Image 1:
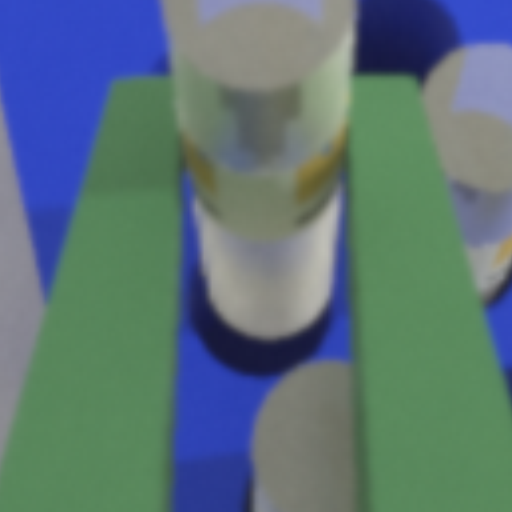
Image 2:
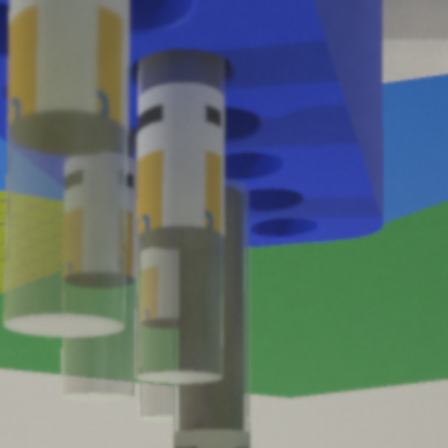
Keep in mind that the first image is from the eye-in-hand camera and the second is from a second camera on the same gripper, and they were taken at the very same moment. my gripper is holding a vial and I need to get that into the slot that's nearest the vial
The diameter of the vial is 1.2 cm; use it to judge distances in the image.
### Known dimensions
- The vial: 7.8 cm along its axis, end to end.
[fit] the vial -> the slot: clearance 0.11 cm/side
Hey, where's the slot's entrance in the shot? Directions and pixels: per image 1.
(261, 298)
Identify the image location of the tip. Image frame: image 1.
(269, 271)
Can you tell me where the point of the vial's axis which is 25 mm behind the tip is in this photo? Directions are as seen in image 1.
(267, 205)
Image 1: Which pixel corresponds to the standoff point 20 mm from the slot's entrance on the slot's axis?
(260, 251)
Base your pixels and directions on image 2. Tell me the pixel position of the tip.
(211, 189)
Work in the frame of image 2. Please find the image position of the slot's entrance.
(216, 126)
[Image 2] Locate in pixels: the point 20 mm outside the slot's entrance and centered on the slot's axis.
(215, 249)
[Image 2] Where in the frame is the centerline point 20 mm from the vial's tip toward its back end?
(211, 313)
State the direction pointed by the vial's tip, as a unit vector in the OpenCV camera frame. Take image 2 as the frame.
[0.00, -1.00, 0.06]
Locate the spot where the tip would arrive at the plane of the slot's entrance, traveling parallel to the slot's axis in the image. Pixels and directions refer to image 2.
(211, 127)
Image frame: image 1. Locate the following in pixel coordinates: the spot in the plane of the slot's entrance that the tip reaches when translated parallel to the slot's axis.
(269, 294)
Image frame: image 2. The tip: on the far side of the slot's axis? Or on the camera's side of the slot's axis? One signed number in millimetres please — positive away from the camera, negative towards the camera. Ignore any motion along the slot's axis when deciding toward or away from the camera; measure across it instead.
+0.4
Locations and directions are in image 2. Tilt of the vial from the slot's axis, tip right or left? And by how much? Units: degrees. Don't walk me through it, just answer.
1 degree left
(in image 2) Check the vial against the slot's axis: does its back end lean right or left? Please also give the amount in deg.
1 degree right
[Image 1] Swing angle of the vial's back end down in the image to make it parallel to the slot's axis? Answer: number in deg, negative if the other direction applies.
0
